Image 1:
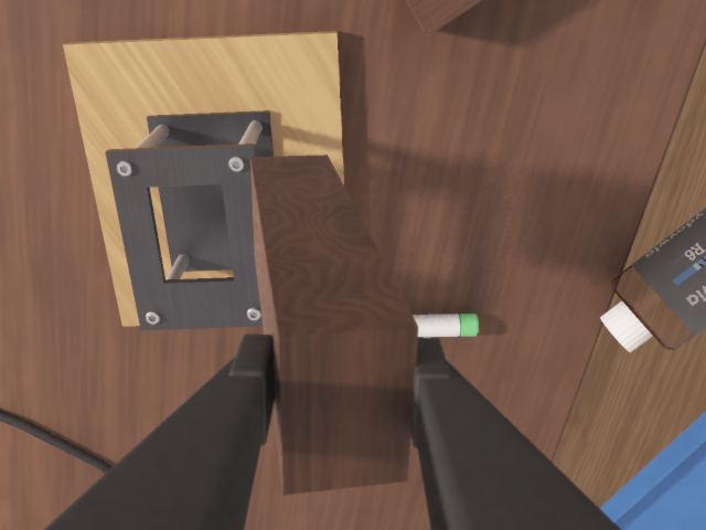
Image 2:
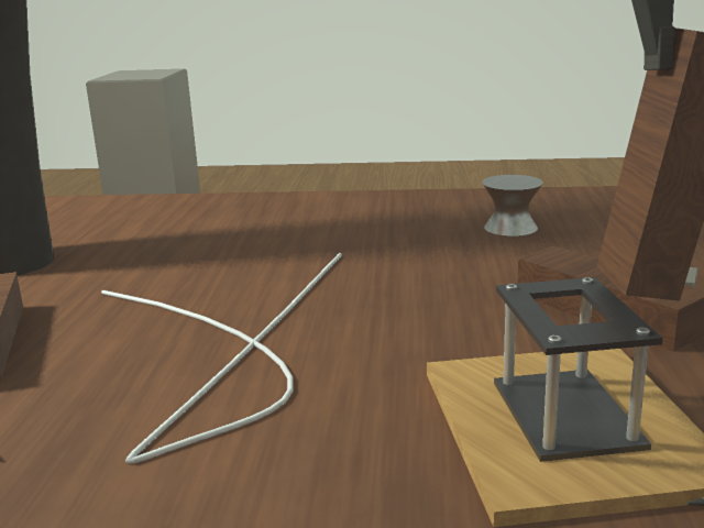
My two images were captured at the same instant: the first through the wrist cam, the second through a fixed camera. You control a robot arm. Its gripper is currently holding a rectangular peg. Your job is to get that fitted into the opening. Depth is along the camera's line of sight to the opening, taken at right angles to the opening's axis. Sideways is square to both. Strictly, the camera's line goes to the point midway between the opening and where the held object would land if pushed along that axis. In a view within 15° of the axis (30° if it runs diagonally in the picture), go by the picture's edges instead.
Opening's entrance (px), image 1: [191, 235]
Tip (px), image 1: [290, 207]
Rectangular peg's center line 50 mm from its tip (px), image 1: [309, 275]
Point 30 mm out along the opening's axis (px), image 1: [170, 275]
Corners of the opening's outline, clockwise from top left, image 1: [146, 187], [221, 184], [234, 280], [163, 283]
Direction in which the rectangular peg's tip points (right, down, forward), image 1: [-0.17, -0.42, 0.89]
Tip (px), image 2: [636, 283]
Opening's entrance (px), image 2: [569, 306]
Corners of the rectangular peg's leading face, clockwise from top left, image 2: [596, 266], [646, 272], [679, 301], [625, 295]
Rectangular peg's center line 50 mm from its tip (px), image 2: [666, 172]
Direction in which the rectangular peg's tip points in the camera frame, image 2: [-0.13, 0.93, 0.33]
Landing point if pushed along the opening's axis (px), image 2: [635, 291]
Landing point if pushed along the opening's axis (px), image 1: [291, 203]
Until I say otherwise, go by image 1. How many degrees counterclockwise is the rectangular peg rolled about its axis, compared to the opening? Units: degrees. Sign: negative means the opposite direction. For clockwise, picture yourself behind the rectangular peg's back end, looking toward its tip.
-3
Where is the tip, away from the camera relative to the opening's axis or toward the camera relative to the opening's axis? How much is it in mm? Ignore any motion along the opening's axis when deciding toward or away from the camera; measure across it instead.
Toward, 24 mm
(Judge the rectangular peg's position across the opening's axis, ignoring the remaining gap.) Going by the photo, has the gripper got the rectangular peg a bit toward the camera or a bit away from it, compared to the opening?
A bit toward the camera, 24 mm.
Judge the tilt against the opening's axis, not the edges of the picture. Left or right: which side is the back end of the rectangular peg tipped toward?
Right
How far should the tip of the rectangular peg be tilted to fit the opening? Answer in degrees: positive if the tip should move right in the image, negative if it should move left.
+9°
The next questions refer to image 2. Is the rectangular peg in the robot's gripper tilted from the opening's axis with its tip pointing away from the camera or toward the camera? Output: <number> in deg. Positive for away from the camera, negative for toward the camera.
-4
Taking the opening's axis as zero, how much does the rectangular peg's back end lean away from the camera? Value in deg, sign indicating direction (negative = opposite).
4
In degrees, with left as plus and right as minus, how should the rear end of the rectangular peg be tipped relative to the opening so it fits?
+9°
